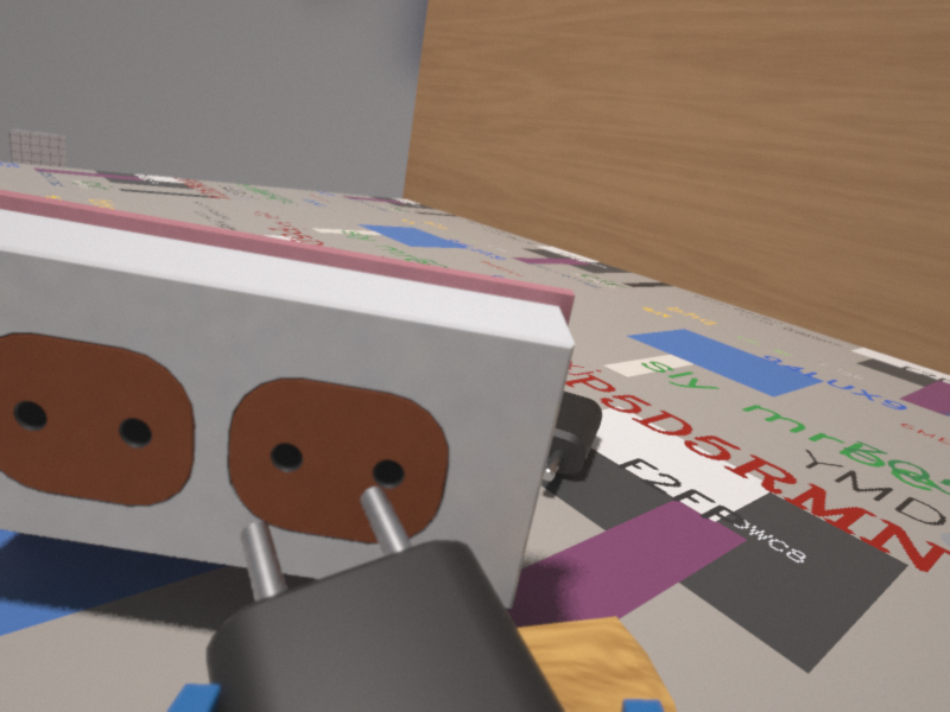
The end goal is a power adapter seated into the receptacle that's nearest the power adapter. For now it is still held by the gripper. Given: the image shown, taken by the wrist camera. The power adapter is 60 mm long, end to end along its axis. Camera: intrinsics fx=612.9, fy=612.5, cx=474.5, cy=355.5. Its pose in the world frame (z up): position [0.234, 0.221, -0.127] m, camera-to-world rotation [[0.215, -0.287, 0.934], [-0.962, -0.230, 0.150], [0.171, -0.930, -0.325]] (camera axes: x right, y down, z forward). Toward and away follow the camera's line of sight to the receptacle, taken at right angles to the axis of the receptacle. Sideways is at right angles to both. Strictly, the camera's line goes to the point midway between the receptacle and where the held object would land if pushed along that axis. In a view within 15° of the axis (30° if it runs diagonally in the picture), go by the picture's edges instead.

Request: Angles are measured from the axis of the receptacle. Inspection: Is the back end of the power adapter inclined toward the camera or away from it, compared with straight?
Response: The back end is inclined 3° away from the camera.
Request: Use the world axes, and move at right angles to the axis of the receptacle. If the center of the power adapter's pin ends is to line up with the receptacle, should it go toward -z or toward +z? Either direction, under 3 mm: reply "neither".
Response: neither
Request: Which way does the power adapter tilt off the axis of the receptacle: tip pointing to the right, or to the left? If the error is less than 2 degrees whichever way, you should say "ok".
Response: Left
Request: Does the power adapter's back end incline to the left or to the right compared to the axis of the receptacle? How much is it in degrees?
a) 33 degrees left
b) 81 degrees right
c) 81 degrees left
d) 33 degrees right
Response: d
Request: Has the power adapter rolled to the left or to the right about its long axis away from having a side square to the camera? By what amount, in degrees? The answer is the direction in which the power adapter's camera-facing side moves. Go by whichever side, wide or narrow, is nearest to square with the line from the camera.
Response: Right, 9 degrees
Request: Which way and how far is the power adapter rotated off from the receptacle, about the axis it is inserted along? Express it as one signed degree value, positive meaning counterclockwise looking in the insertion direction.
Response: +9°
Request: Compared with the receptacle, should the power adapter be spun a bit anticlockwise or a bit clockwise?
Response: clockwise
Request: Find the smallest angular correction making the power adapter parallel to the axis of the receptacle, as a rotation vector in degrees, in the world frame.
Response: [-2, 12, -31]
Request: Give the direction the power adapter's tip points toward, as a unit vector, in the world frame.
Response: [0.72, 0.66, 0.20]
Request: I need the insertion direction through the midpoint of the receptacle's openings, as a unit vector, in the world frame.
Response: [0.98, 0.20, 0.00]
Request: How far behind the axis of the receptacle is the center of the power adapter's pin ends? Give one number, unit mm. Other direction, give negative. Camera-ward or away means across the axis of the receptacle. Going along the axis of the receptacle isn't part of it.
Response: -0.2
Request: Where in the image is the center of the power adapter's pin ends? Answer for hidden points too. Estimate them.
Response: (315, 511)
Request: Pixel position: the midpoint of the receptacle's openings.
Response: (337, 465)
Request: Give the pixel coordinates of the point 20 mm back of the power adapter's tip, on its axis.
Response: (353, 616)
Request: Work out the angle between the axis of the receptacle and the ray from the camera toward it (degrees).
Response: 32 degrees
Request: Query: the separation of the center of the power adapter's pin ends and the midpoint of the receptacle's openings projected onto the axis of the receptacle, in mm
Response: 15.3 mm
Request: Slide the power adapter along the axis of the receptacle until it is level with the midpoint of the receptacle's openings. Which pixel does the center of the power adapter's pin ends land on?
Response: (337, 464)
